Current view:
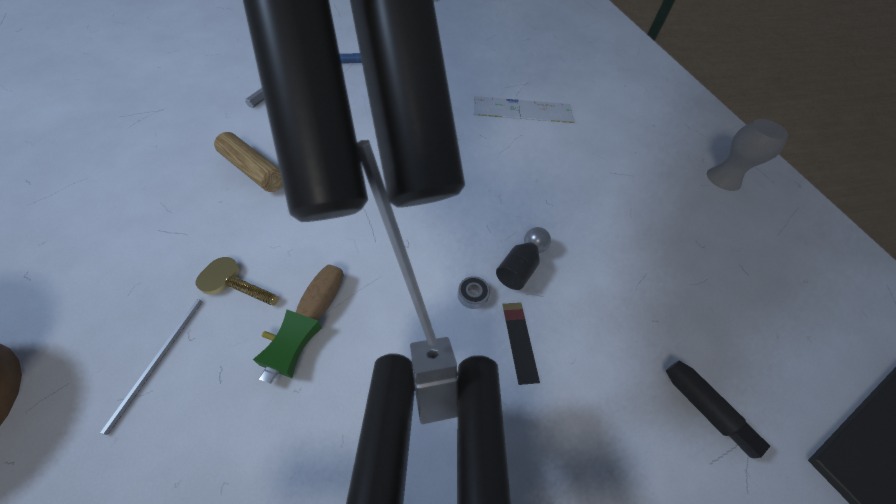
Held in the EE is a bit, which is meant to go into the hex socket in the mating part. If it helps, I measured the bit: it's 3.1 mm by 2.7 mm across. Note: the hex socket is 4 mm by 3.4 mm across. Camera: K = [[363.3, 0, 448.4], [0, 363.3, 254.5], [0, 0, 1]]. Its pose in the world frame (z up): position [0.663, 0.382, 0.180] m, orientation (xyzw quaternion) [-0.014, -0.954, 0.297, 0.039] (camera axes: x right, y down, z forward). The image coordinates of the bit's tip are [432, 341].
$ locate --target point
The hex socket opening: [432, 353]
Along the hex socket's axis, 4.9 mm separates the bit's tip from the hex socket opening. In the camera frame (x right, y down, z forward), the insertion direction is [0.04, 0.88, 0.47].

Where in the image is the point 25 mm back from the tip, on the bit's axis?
[412, 286]

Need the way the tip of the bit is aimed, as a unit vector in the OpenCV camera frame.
[0.17, 0.73, 0.66]

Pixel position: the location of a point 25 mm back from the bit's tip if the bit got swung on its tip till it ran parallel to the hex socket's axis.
[427, 270]

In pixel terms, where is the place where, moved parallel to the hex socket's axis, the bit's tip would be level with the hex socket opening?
[433, 354]

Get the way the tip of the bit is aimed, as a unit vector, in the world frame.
[-0.22, 0.23, -0.95]

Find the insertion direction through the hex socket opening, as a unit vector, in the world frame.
[-0.07, 0.46, -0.88]

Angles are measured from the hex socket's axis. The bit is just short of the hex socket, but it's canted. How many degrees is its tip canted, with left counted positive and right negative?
-9°

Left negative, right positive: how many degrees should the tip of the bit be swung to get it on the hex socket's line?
-9°

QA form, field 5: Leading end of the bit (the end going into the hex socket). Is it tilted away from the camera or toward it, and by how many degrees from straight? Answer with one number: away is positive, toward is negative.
14°

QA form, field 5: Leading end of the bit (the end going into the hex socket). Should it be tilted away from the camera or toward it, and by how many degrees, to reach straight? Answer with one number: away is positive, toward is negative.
-14°

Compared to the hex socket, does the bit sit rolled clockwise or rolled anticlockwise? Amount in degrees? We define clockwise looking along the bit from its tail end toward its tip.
Can't tell exactly from this view: probably between 12 degrees clockwise and 22 degrees anticlockwise. I'd look again from closer, or from another side.
